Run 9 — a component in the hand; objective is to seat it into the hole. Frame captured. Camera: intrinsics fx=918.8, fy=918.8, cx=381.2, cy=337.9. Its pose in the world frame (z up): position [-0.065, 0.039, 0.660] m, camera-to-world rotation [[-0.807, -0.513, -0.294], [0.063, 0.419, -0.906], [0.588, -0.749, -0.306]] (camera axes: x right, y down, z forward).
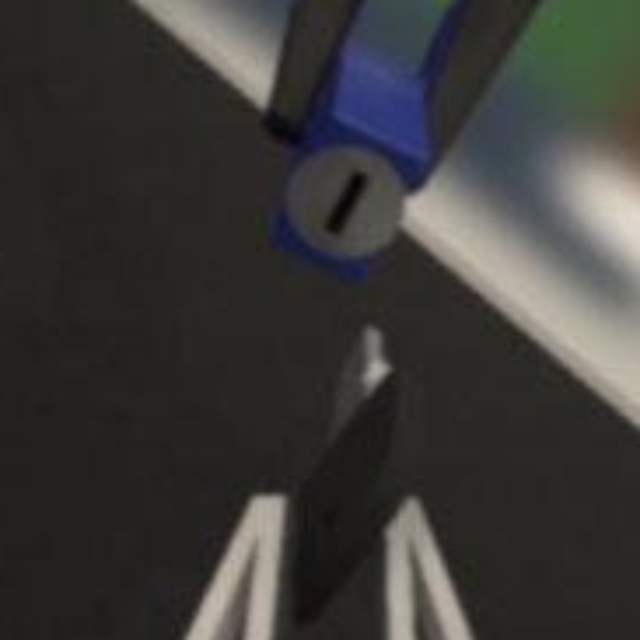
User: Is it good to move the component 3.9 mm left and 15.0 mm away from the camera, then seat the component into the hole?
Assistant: Not yet. That move goes the wrong way. Tilt the component's tail end 2° right and 7° away from the camera, pivoting on its tip. Roll it 6° counterclockwise, as seen from its tail end. Move the component 3.9 mm left and 15.0 mm towards the camera. Then slide it straight in.
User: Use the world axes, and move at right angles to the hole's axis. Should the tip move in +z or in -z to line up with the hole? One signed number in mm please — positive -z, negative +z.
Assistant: -10.6
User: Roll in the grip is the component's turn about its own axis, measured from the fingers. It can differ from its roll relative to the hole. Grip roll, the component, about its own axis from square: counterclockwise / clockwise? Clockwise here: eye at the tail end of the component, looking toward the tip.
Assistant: Clockwise
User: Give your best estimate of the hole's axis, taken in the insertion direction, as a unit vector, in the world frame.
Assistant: [0.00, -0.99, 0.12]
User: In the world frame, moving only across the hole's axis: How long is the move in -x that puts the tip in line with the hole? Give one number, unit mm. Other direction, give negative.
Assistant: -11.3
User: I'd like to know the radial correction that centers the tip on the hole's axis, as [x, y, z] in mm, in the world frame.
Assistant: [11.3, 1.3, 10.6]
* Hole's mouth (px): (346, 203)
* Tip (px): (369, 338)
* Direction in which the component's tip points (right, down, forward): [0.04, -0.40, 0.92]
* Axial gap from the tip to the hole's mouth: 6.2 mm
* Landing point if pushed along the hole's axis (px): (370, 313)
